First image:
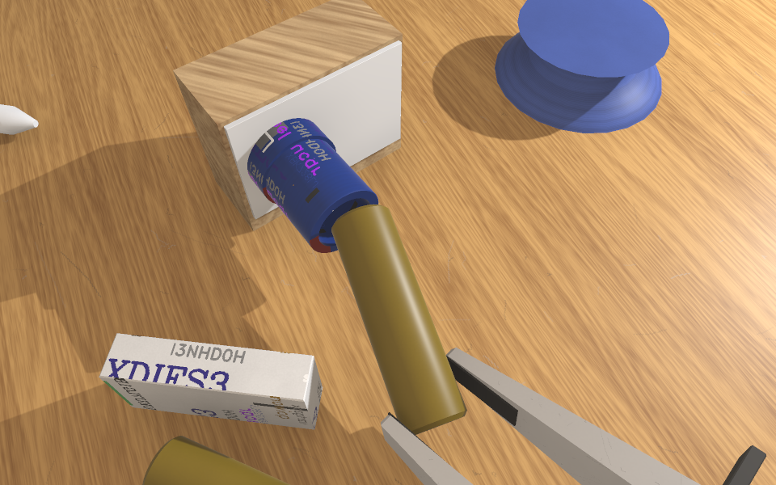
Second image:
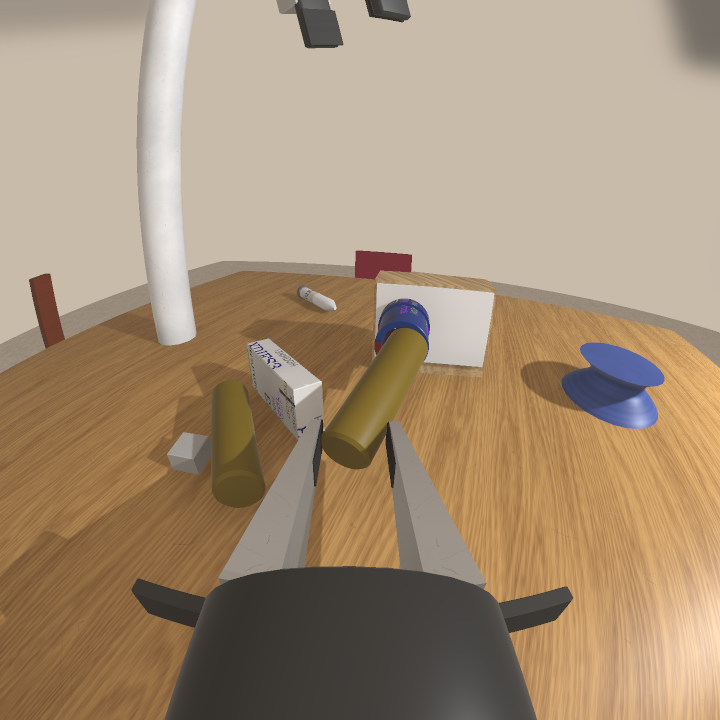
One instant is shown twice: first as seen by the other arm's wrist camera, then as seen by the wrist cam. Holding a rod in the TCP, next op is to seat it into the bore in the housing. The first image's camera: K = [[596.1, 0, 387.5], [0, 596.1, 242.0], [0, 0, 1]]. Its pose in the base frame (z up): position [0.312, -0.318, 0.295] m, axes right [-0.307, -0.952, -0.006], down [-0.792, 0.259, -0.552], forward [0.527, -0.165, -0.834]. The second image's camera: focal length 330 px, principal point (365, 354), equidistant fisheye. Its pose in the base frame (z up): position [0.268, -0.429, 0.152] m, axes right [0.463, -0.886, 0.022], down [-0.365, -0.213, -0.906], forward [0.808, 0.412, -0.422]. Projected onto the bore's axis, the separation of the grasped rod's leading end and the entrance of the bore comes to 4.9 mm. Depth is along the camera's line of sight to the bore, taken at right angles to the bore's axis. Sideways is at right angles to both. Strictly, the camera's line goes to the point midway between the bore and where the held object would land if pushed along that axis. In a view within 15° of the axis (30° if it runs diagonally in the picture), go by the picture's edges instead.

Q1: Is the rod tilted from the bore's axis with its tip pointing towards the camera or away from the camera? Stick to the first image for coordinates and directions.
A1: towards
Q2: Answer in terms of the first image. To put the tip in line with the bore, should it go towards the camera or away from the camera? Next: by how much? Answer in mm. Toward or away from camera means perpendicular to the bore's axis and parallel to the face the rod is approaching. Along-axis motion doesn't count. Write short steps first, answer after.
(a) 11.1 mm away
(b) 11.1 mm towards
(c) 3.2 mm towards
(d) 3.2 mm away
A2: The first image: tip at (359, 217), bore at (345, 222)
The second image: tip at (408, 344), bore at (401, 347)
Let g be the gap along the axis, d the offset away from the first image's camera, and s the offset to the right in the first image
s ≈ 6.9 mm
In the first image it looks 2.7 mm out along the axis: 0.86 g + 0.51 d - 0.01 s = 2.7
In the second image it looks -3.1 mm out along the axis: 0.4 g + 0.84 d - 0.36 s = -3.1
Solving: g = 5.1 mm, d = -3.2 mm
Final answer: d
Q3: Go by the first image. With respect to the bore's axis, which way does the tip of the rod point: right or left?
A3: right
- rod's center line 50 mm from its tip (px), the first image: (394, 311)
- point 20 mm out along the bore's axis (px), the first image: (368, 249)
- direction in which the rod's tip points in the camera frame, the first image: [-0.34, -0.89, 0.31]
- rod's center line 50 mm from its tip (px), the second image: (383, 387)
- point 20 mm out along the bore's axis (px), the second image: (400, 358)
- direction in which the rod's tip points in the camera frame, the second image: [0.42, -0.57, 0.70]
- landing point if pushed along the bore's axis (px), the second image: (409, 341)
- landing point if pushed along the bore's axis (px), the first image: (353, 211)
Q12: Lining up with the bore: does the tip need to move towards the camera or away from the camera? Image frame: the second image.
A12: away
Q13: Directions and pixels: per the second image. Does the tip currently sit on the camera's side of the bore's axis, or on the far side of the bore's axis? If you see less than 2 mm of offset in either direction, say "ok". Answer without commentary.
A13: camera's side
